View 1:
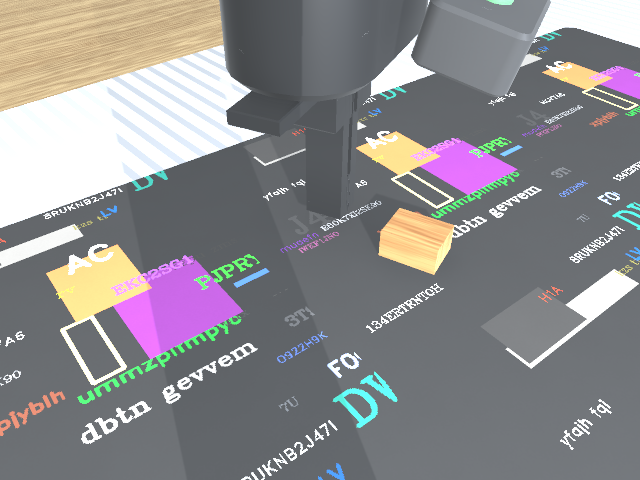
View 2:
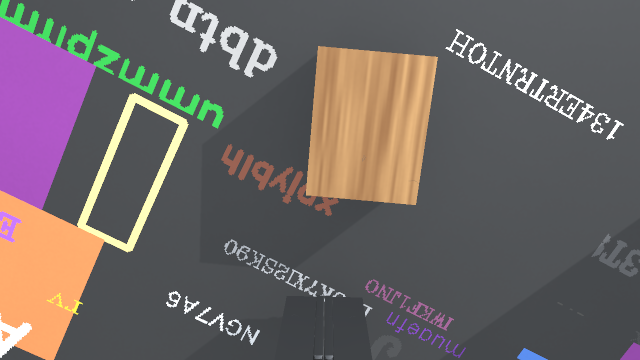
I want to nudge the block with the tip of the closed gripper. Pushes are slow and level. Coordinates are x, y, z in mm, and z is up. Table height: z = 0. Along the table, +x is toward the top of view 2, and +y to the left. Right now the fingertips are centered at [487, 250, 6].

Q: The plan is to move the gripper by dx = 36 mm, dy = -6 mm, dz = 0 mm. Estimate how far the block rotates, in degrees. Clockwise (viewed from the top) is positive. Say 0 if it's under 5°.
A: 0
